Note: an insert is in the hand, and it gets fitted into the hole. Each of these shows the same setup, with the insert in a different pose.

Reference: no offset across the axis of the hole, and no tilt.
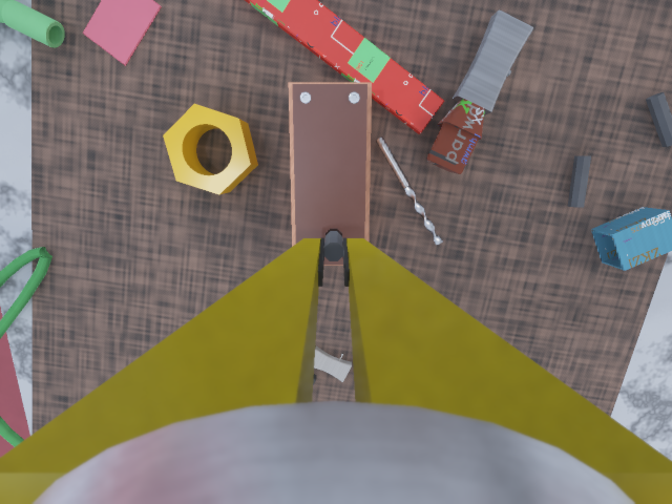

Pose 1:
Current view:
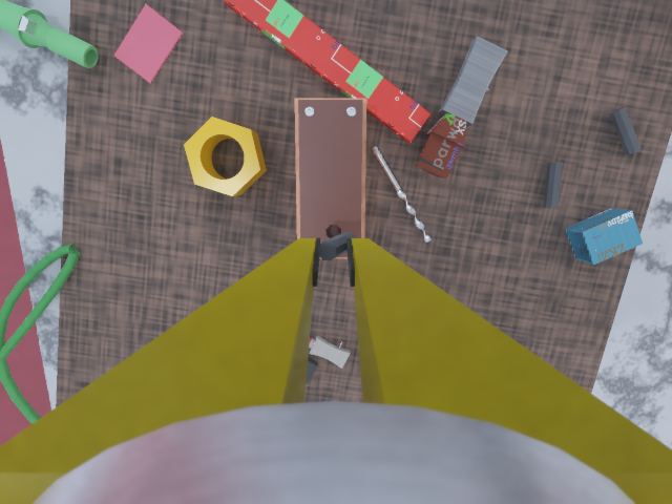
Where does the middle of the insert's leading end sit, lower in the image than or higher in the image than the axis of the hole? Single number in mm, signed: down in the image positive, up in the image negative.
-0.5
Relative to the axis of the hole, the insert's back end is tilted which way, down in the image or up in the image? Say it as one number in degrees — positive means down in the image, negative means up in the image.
0
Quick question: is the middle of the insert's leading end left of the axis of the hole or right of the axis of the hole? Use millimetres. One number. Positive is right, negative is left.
6.6
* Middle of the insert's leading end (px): [348, 240]
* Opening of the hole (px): [333, 232]
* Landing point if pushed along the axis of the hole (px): [346, 231]

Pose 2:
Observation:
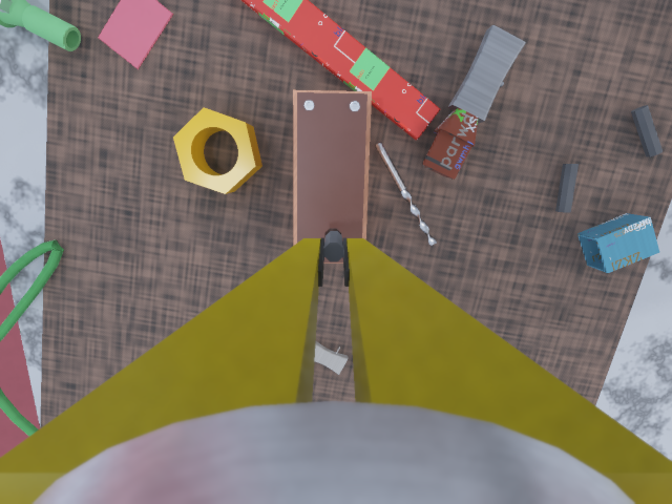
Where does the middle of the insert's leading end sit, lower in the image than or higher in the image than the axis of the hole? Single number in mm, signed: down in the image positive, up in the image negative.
-1.7
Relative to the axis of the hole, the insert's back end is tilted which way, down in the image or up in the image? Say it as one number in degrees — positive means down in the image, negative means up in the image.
0
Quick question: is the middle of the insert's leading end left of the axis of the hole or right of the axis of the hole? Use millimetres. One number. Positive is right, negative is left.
0.3
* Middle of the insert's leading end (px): [333, 239]
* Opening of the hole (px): [333, 236]
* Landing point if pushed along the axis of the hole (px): [333, 233]

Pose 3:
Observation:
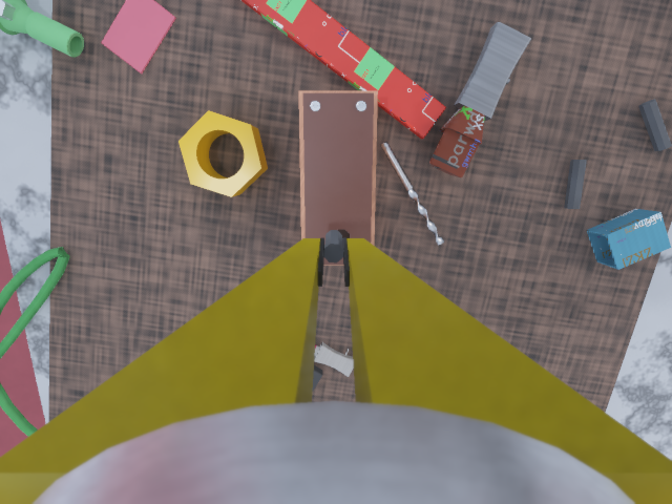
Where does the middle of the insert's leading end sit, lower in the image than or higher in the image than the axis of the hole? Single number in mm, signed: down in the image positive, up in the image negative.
-2.4
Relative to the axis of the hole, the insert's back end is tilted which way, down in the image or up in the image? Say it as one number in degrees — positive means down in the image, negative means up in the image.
2
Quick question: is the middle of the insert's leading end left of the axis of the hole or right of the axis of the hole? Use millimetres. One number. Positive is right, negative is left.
-3.6
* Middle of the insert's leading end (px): [333, 238]
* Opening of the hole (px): [341, 237]
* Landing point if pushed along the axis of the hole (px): [333, 232]

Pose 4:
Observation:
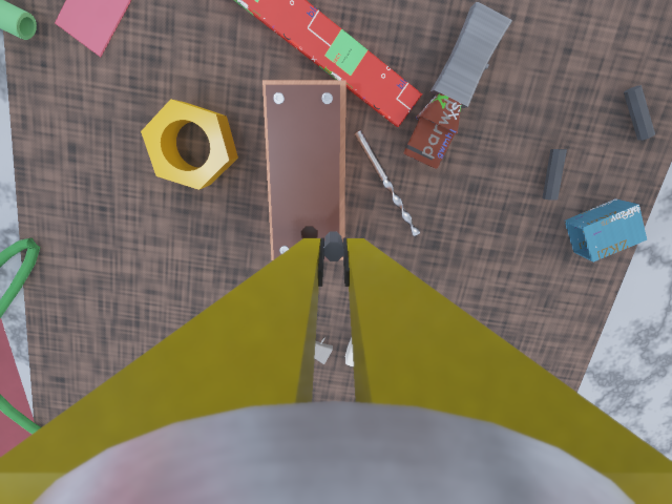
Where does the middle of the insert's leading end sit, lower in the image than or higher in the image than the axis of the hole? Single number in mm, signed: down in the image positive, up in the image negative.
-0.5
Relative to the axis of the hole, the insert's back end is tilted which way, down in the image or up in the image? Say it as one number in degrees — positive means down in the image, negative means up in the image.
-6
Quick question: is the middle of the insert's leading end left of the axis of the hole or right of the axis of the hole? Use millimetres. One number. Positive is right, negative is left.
11.1
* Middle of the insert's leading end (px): [333, 239]
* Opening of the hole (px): [309, 234]
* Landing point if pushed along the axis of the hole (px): [333, 233]

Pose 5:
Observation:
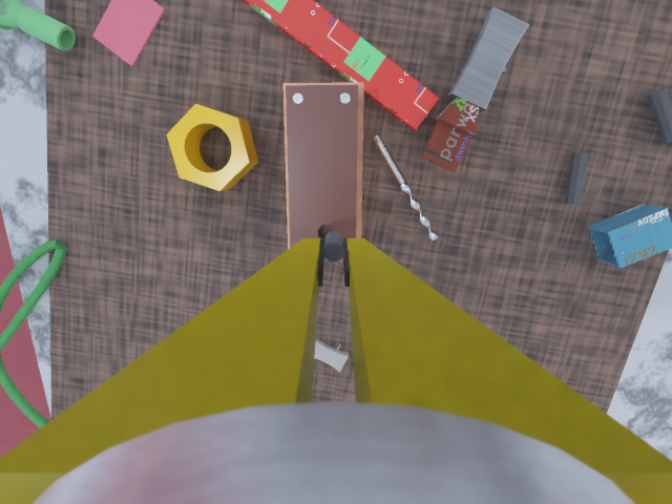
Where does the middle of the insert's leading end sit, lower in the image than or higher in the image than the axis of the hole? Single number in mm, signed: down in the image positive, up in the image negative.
0.4
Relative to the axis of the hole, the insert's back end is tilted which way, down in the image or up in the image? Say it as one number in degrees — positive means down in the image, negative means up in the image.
-1
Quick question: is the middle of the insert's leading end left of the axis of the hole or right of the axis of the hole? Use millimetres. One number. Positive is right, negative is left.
4.1
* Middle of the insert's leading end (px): [333, 239]
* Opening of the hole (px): [326, 233]
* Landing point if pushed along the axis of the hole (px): [334, 234]

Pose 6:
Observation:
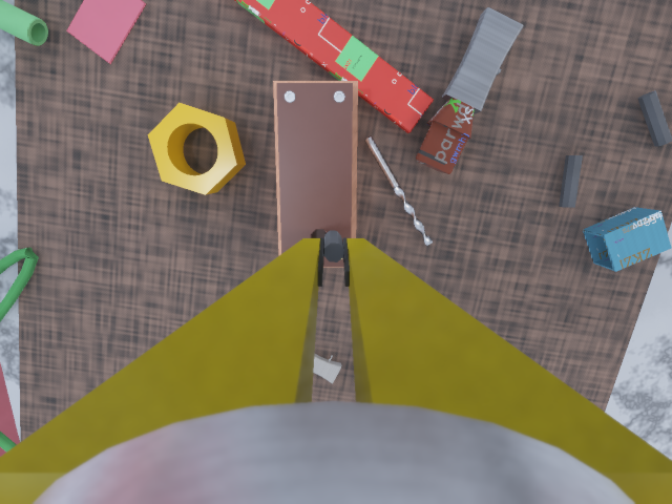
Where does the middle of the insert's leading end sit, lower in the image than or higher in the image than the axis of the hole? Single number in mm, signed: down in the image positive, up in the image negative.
-0.4
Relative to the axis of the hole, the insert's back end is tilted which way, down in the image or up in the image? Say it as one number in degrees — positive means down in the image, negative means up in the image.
1
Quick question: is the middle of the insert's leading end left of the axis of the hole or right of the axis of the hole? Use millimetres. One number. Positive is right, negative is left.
5.9
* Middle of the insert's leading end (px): [332, 238]
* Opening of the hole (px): [319, 238]
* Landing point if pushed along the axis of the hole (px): [332, 237]

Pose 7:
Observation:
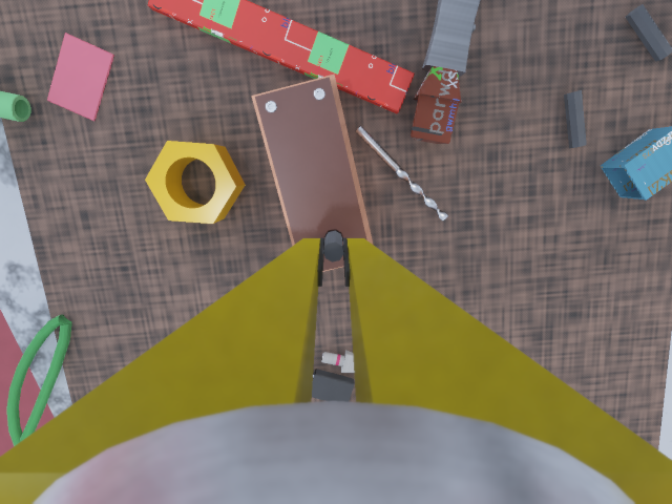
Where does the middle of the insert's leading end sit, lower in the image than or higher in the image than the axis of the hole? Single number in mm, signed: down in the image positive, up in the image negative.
0.2
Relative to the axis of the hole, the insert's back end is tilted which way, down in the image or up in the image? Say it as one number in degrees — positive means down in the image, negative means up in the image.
0
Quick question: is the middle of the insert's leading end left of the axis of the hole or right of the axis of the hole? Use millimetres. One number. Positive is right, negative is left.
0.0
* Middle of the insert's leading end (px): [333, 239]
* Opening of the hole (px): [333, 238]
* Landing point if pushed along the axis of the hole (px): [333, 239]
